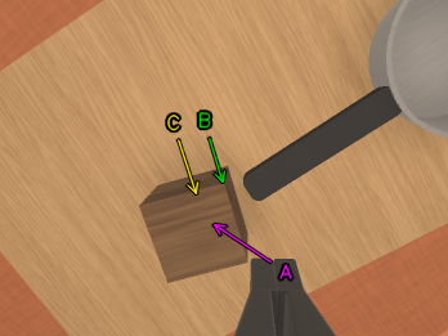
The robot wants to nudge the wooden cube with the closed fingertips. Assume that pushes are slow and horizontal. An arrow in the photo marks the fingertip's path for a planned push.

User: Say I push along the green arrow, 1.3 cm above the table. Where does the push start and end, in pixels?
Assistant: From [209, 138] to [222, 182]

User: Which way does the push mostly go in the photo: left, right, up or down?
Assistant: down

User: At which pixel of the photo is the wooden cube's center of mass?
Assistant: [199, 221]

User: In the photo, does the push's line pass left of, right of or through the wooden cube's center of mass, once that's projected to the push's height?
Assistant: Right of it

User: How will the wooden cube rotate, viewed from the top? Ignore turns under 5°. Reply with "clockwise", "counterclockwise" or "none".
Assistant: clockwise
